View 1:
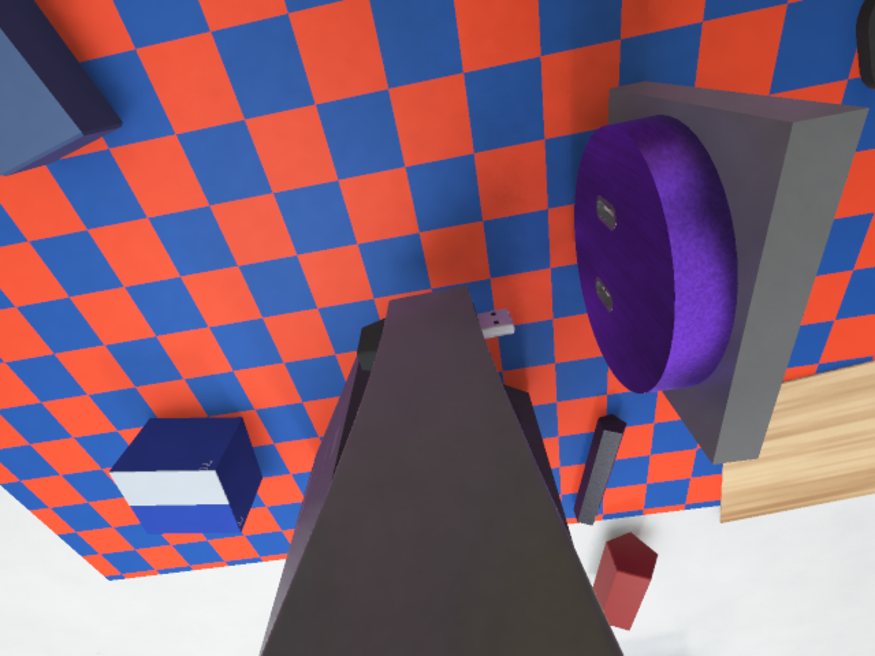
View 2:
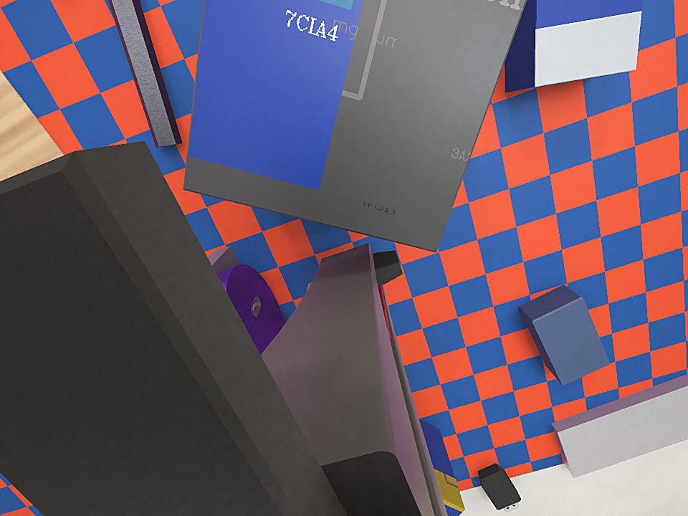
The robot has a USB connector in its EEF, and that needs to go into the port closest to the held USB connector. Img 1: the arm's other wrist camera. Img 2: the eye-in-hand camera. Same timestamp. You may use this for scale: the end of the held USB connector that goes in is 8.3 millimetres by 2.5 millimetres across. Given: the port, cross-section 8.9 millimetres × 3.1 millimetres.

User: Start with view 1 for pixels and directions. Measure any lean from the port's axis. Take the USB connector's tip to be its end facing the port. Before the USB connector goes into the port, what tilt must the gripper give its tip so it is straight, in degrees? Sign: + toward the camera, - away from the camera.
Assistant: +2°

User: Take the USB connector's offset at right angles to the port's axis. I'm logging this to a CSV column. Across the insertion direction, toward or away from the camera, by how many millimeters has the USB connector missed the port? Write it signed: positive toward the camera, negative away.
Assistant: 2

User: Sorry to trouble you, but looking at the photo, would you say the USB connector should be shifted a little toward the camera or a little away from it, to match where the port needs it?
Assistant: away

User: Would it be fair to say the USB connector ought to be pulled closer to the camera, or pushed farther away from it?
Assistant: pushed

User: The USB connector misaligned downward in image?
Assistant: Yes

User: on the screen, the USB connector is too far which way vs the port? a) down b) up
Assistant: a
